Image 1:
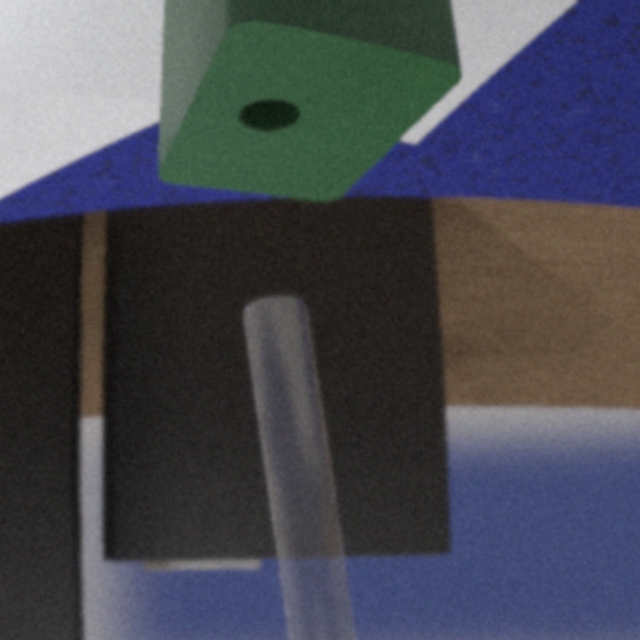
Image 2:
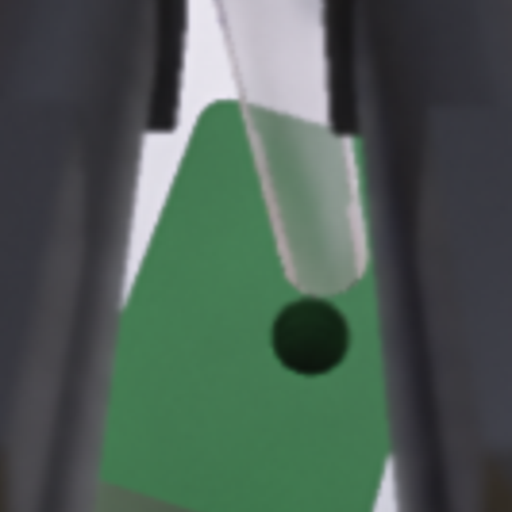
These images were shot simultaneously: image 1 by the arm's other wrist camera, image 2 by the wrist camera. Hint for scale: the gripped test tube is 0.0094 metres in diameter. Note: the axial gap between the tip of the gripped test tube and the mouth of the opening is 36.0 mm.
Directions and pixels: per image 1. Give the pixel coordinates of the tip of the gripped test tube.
(274, 305)

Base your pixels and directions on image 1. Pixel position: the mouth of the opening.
(270, 116)

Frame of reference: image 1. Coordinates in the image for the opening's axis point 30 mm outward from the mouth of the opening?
(274, 277)

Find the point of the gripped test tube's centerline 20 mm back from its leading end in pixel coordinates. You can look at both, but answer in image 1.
(293, 434)

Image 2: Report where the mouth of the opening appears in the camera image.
(309, 336)

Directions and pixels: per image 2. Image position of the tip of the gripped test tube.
(324, 258)

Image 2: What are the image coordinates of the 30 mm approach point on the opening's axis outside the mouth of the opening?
(319, 247)

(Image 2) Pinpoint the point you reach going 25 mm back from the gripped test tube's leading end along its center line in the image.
(305, 163)

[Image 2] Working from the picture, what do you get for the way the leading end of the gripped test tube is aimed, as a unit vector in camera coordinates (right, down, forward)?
[0.08, 0.55, 0.83]

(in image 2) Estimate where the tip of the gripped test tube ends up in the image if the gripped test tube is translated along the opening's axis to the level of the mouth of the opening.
(312, 365)

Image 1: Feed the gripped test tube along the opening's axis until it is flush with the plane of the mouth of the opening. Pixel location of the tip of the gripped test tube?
(269, 104)

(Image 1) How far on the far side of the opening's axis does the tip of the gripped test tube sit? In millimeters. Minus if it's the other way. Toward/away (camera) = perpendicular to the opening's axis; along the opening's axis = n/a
-4

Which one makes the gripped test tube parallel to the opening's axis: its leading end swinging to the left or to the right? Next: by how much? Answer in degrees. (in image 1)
7° right

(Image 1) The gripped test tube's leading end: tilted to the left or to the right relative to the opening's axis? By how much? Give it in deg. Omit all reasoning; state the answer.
7° left
